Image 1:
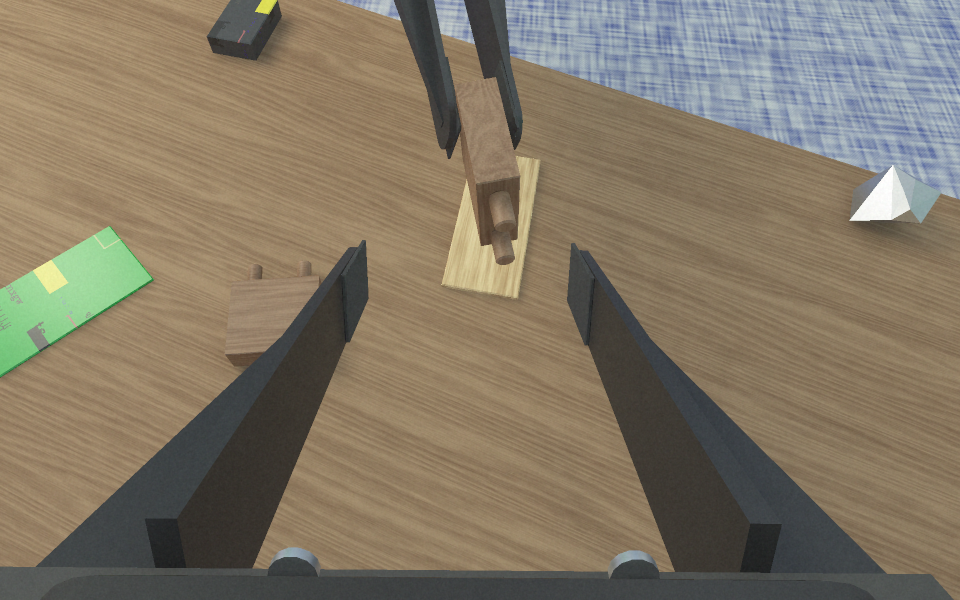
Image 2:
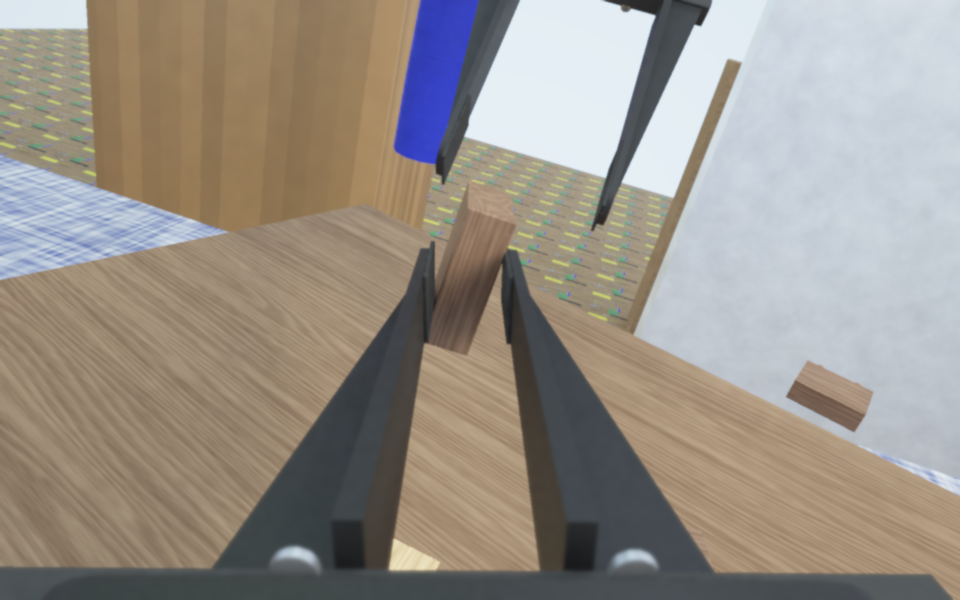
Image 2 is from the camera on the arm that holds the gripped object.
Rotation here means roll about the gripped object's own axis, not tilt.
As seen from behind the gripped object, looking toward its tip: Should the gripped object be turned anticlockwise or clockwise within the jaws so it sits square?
anticlockwise
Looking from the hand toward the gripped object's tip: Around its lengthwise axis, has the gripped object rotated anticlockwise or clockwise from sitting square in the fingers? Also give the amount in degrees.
17.9° clockwise
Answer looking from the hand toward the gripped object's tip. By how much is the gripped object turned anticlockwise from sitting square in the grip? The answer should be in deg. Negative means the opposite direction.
-17.9
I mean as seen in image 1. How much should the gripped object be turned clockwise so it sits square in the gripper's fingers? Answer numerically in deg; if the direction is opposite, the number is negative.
17.9
